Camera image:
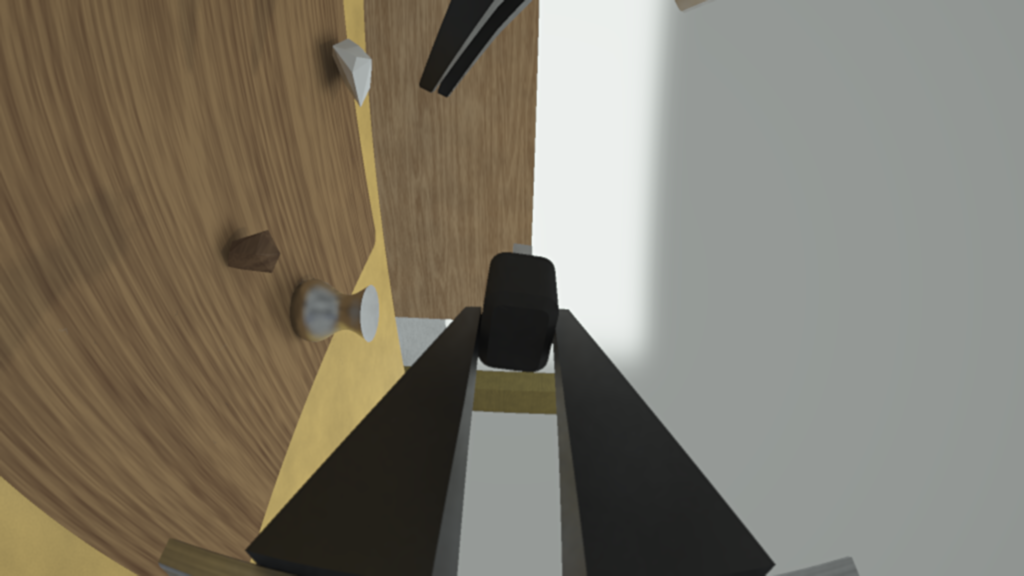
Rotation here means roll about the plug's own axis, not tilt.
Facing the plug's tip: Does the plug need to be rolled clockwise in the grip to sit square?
yes
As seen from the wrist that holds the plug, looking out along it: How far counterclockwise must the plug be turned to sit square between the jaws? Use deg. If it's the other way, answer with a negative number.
7
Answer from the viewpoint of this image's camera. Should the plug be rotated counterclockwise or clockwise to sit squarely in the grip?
counterclockwise
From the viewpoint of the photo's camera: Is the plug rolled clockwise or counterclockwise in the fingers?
clockwise
